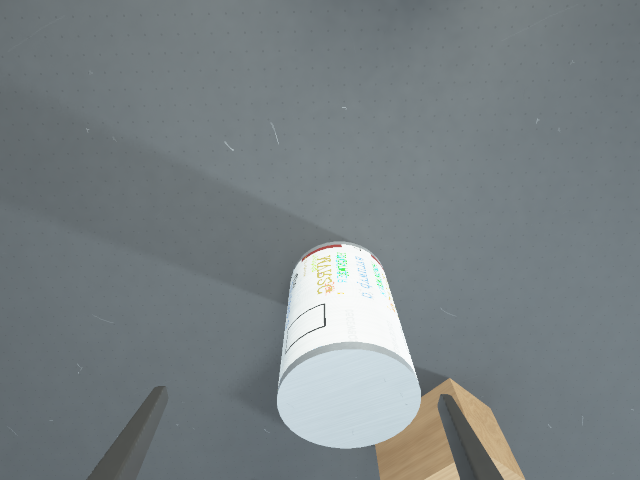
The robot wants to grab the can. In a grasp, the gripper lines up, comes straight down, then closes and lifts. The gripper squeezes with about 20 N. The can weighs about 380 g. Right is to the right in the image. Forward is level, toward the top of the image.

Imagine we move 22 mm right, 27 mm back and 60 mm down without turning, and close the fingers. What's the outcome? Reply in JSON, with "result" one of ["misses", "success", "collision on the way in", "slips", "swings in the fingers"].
{"result": "success"}
